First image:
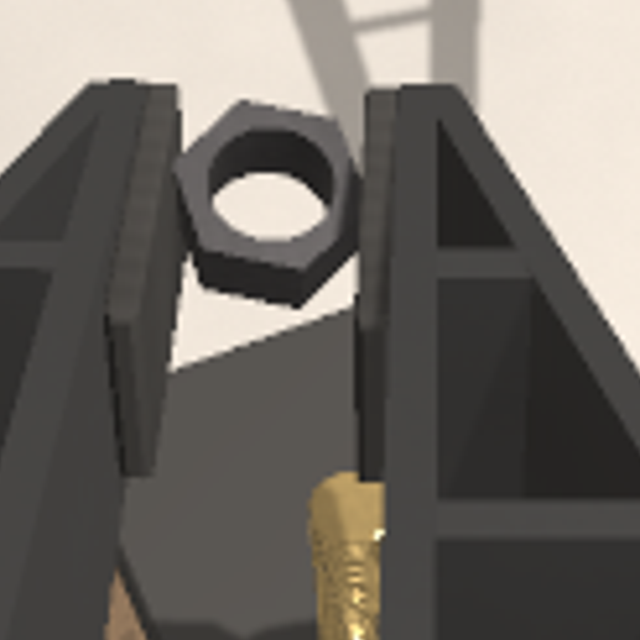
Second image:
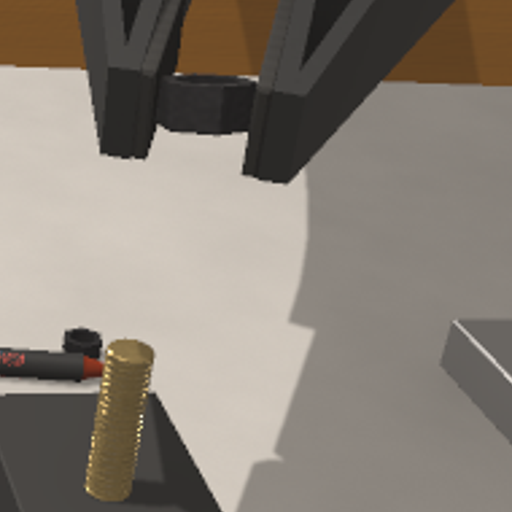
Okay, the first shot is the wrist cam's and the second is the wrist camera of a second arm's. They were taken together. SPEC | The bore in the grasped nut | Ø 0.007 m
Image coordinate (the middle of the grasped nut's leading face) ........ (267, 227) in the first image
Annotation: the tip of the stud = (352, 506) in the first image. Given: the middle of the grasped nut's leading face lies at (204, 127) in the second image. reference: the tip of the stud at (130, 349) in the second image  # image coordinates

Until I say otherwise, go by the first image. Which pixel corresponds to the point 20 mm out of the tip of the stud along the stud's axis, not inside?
(342, 331)
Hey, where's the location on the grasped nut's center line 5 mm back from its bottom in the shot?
(271, 183)
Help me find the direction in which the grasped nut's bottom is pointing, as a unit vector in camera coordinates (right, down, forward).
[-0.10, 0.60, 0.79]
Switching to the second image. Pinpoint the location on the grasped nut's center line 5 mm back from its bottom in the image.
(208, 80)
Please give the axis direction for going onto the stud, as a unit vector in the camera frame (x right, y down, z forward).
[-0.07, 0.84, 0.54]
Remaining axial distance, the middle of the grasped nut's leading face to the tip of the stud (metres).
0.029 m
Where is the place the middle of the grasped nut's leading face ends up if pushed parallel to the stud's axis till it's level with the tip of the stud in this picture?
(163, 359)
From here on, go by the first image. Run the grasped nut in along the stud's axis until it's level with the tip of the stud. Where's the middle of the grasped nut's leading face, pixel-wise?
(292, 494)
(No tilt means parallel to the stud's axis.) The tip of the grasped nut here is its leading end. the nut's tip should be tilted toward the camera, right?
yes
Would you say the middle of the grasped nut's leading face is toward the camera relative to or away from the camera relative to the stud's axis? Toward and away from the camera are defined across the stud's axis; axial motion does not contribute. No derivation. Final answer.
Away
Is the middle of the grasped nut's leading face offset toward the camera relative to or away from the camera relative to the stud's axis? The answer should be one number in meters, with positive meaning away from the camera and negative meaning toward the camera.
+0.001
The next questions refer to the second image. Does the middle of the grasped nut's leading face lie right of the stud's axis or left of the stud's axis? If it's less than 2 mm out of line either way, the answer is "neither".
Right
